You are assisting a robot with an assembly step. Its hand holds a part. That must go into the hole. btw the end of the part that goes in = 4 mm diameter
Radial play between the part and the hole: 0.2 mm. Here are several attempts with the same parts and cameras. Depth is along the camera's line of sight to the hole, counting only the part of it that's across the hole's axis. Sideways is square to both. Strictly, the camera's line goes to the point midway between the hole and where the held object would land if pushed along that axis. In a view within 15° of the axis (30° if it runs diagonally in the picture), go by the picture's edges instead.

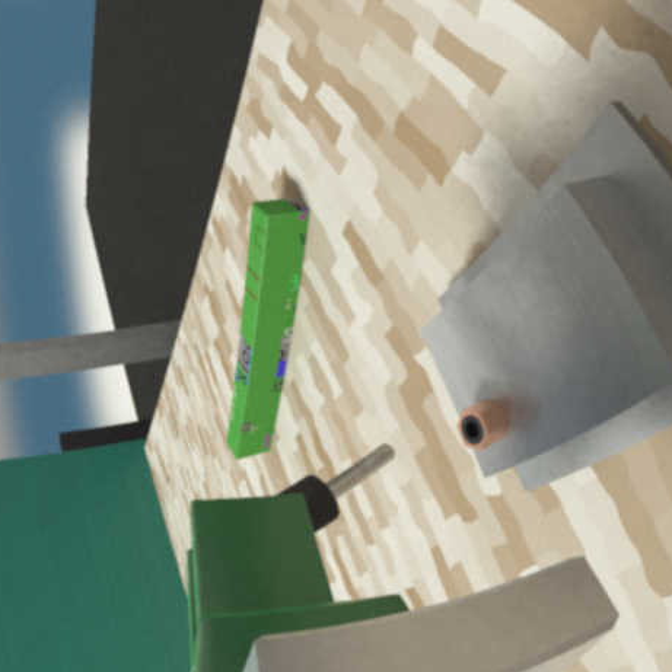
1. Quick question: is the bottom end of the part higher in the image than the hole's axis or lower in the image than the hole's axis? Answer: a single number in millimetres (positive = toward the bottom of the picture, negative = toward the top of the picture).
-3.5

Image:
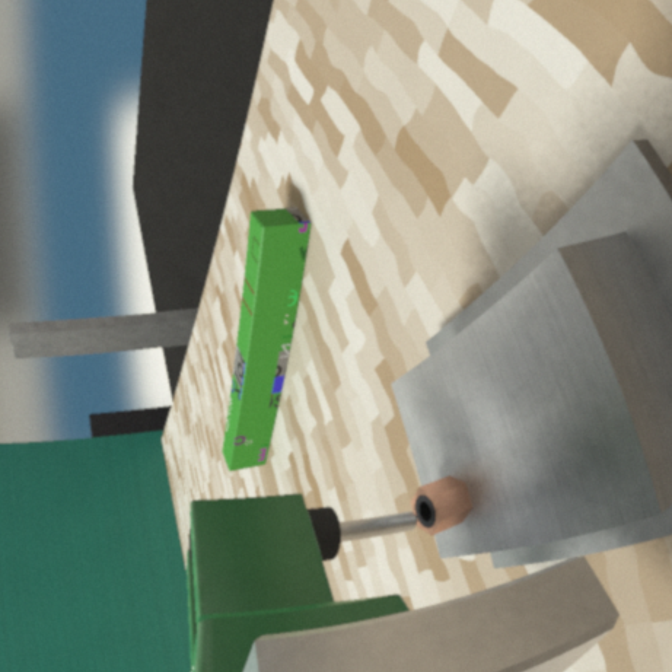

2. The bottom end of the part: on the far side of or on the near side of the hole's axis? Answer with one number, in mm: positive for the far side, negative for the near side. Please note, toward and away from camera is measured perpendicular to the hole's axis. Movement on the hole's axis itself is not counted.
1.3

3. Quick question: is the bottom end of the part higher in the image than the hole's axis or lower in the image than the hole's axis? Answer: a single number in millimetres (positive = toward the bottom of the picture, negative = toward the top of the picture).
0.9

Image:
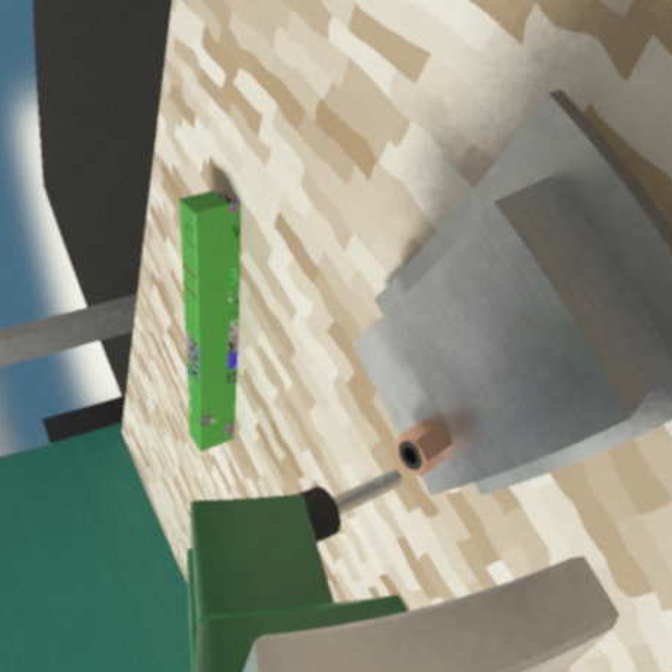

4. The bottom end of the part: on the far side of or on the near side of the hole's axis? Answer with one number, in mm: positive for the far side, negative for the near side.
-1.3

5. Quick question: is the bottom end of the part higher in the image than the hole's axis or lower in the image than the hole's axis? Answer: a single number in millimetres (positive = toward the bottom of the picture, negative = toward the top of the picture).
2.5

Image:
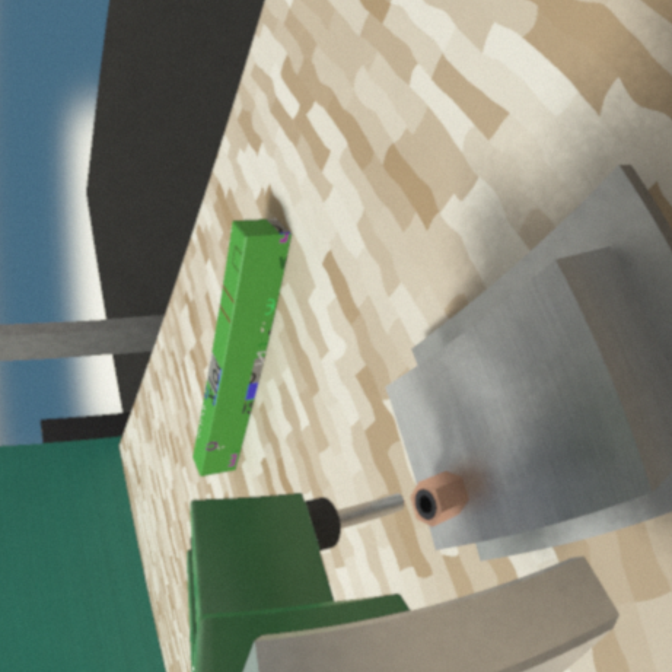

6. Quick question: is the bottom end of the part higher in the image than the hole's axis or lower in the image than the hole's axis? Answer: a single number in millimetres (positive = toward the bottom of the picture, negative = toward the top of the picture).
-2.7
